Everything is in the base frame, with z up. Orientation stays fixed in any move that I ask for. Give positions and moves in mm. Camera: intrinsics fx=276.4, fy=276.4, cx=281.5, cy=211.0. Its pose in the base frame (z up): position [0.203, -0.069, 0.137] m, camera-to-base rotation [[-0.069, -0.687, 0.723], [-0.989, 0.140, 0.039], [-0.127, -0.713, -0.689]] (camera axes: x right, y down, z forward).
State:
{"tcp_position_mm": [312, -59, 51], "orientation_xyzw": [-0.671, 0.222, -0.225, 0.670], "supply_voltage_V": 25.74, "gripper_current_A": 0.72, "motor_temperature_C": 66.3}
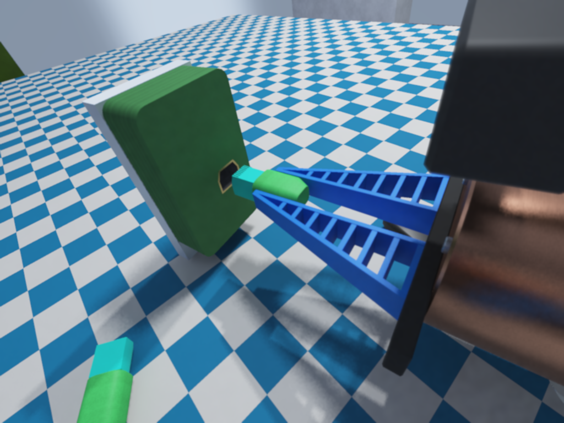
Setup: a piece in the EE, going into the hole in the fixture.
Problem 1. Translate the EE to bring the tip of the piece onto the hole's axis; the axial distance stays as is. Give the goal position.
[312, -59, 51]
